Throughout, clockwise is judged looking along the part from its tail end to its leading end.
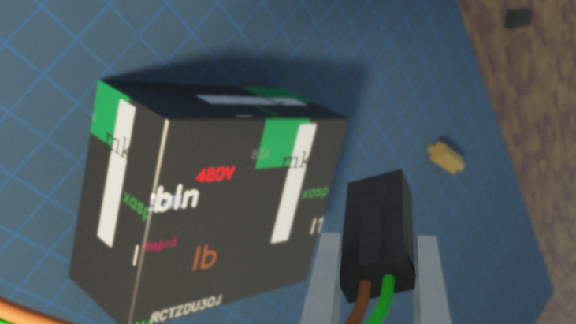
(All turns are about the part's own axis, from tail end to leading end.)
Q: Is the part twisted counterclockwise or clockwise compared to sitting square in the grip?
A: counterclockwise

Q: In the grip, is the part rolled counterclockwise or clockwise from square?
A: counterclockwise
